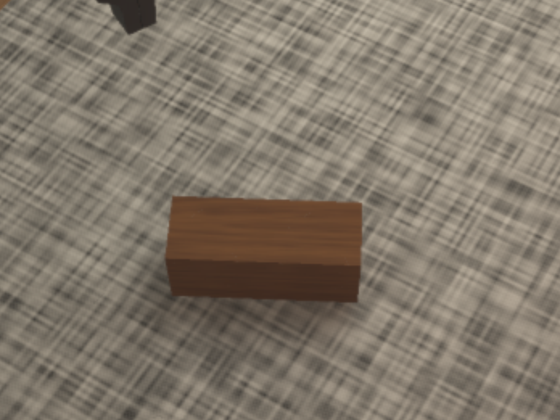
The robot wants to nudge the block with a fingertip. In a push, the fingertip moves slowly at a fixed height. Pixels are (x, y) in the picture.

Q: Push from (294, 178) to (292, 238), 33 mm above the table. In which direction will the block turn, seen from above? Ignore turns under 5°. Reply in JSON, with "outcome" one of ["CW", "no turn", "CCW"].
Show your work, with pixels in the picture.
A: In the picture, it goes mostly down.
The center of mass is at (265, 249). Projected to the push's height, it's at (265, 242).
The push's line passes right of the center of mass.
Pushing down, right of the center of mass, turns it clockwise.
Answer: {"outcome": "CW"}
